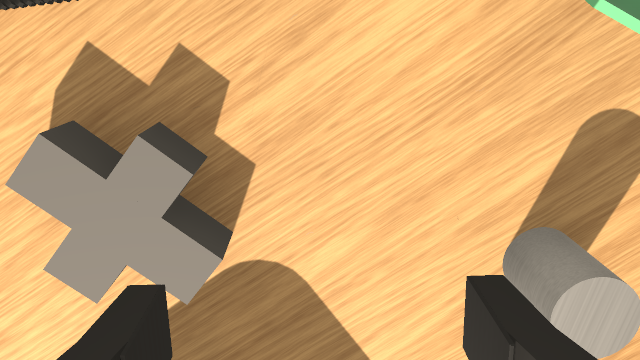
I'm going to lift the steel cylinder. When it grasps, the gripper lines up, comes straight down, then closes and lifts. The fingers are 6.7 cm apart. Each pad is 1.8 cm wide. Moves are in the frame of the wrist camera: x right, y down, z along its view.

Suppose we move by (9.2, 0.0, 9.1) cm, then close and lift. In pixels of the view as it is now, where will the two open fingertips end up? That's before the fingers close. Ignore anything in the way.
(466, 260) and (635, 255)

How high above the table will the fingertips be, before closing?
1.8 cm

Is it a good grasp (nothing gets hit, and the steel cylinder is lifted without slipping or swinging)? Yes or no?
Yes
